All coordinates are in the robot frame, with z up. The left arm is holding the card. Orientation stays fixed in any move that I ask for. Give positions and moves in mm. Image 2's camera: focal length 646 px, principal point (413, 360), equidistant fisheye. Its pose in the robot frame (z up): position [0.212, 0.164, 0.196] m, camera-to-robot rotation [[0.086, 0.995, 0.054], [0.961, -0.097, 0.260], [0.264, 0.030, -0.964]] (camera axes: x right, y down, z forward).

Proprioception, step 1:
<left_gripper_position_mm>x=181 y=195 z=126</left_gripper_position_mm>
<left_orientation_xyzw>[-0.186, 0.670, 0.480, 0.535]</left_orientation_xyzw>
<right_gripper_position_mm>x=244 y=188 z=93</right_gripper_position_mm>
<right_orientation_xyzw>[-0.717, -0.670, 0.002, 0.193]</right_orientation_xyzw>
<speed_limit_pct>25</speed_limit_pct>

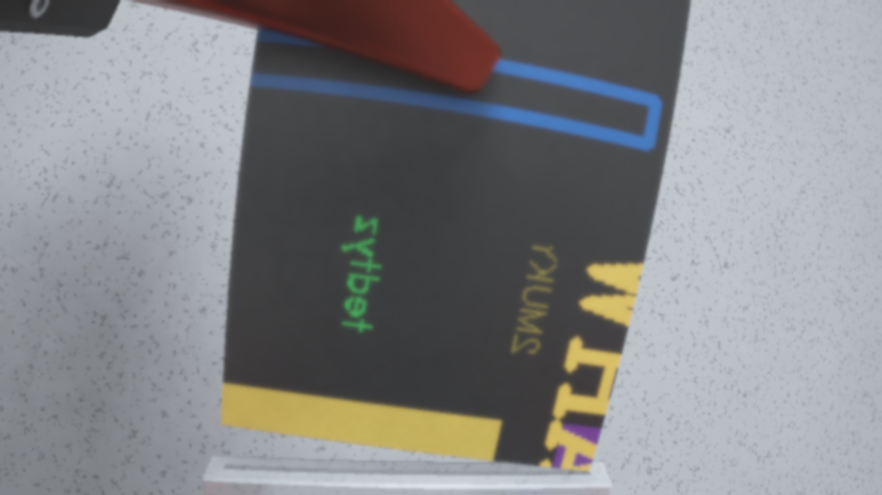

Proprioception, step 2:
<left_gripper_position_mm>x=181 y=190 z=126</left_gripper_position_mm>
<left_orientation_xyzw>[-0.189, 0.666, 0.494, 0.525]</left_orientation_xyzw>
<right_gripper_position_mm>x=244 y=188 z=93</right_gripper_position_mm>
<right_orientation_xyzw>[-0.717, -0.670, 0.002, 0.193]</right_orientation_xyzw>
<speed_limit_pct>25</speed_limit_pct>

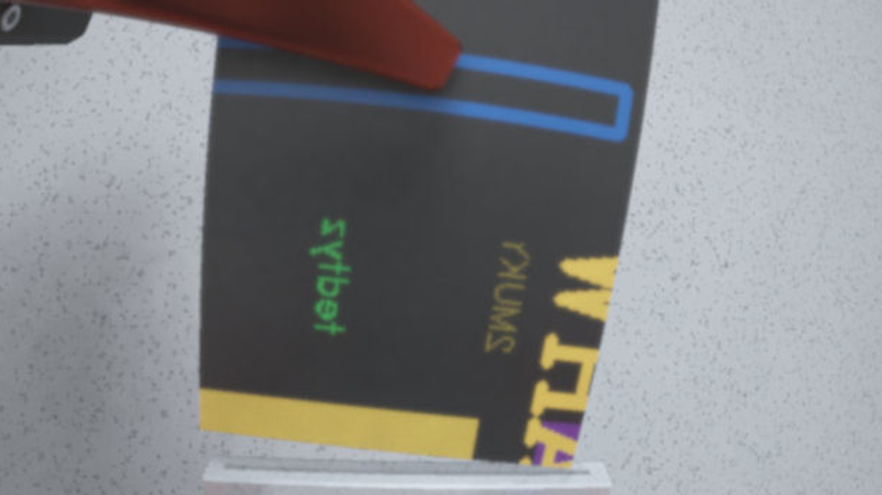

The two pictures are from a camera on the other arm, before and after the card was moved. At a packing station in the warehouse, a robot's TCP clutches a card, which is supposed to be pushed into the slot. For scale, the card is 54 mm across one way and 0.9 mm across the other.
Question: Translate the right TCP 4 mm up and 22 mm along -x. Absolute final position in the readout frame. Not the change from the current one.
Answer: x=222 y=188 z=97
